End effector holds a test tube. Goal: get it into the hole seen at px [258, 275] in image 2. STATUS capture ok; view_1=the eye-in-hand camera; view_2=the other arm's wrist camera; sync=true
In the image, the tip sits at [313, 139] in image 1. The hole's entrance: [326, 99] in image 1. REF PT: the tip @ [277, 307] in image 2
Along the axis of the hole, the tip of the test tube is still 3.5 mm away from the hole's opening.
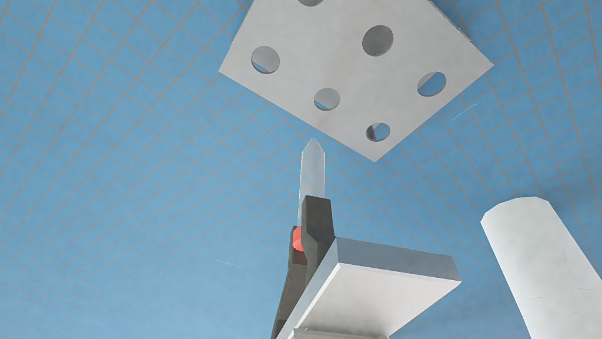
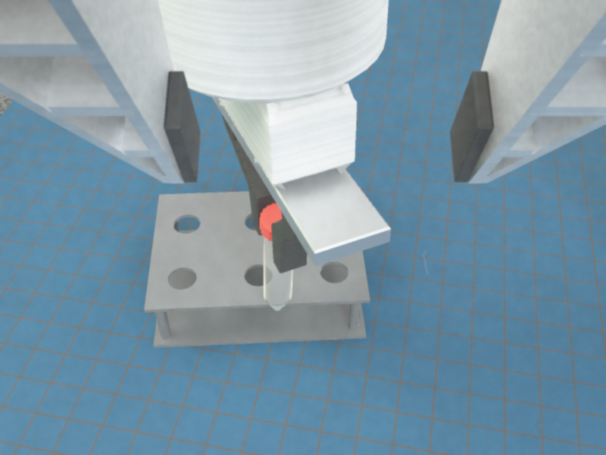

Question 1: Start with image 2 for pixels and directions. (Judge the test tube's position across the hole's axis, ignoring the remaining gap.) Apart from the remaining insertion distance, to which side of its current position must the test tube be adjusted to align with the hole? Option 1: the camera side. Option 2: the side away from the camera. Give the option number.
2

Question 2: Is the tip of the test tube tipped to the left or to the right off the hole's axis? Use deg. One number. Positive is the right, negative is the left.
-2.2

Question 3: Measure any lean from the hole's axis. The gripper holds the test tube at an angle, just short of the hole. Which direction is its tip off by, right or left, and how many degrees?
Left, 2.2 degrees

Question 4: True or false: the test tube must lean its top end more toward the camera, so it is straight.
False

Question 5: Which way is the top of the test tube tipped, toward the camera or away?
toward

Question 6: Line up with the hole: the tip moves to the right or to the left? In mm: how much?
7.6 mm left

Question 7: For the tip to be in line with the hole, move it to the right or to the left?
Left
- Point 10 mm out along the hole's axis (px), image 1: [327, 111]
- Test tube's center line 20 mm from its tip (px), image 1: [312, 167]
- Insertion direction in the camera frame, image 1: [0.03, -0.71, 0.70]
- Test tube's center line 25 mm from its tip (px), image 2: [278, 275]
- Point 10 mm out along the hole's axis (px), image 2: [257, 261]
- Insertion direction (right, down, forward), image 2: [0.00, 0.70, 0.71]
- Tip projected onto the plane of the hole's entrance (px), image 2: [277, 312]
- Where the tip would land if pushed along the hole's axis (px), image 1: [313, 135]

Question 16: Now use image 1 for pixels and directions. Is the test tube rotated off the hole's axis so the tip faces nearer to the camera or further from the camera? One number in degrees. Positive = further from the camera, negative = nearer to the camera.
-5.6

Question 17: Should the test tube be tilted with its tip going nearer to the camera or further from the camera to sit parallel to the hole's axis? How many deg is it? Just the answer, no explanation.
5.6° further
